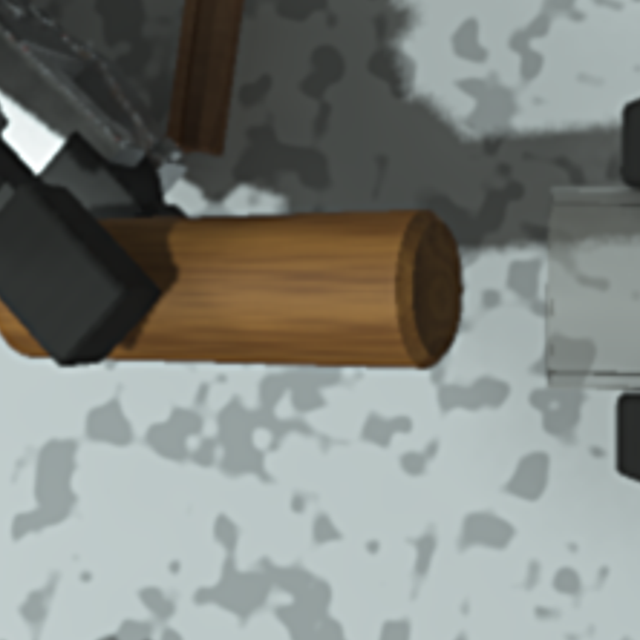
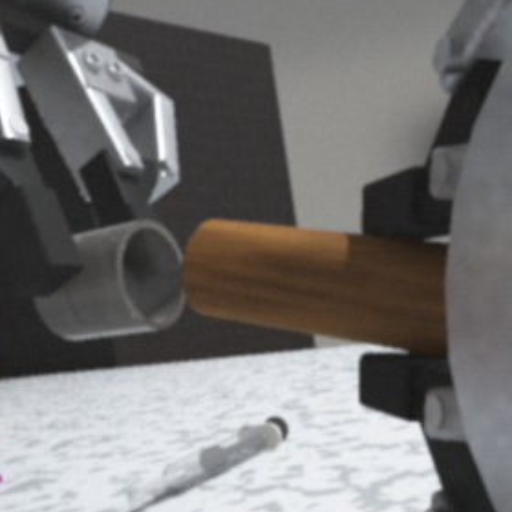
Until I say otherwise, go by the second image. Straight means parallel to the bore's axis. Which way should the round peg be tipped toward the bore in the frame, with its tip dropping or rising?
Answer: dropping
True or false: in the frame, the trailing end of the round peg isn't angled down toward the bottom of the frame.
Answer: False
